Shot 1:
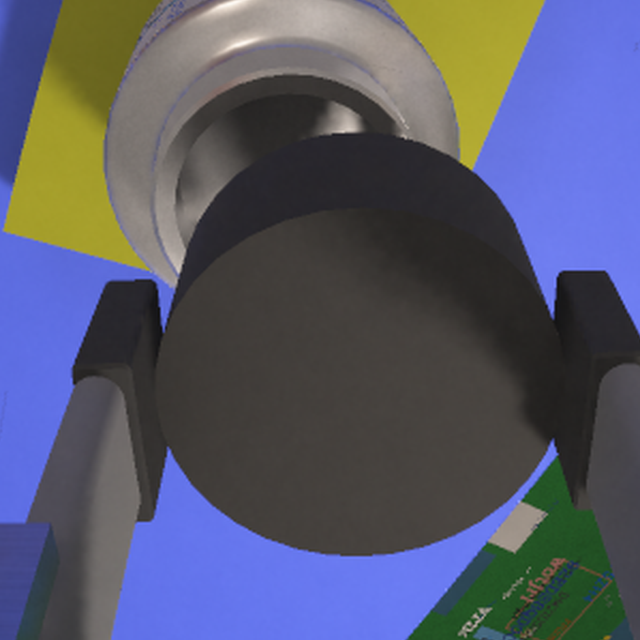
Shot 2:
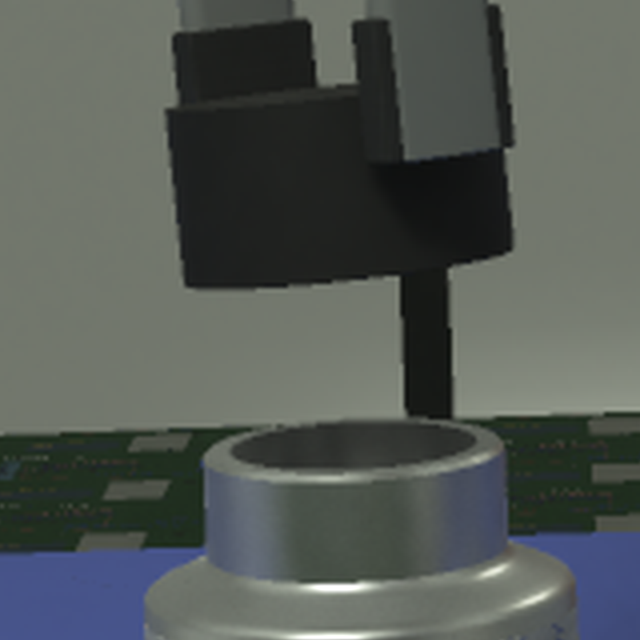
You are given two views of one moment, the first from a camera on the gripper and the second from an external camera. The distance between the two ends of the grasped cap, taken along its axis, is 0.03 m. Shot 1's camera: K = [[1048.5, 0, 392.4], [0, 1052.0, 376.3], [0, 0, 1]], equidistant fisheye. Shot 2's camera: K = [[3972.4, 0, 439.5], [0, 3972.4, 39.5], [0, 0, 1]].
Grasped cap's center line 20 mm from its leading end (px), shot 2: (336, 151)
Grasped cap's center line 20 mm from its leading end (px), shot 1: (359, 361)
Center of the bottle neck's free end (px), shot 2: (353, 445)
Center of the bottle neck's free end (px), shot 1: (289, 205)
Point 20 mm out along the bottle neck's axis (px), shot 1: (295, 246)
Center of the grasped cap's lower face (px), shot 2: (349, 266)
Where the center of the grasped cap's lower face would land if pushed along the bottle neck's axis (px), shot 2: (357, 456)
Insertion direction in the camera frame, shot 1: [-0.14, -0.50, 0.85]
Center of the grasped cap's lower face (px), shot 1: (355, 298)
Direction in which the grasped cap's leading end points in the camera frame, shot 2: [0.11, 0.99, 0.03]
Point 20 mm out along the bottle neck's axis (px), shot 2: (348, 332)
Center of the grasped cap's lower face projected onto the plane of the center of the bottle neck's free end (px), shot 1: (336, 223)
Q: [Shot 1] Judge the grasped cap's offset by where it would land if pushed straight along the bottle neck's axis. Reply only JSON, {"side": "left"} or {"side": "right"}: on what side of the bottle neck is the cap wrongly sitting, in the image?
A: {"side": "right"}
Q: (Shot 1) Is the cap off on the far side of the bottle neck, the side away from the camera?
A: Yes
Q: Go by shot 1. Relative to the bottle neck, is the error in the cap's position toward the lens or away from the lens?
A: Away from the lens
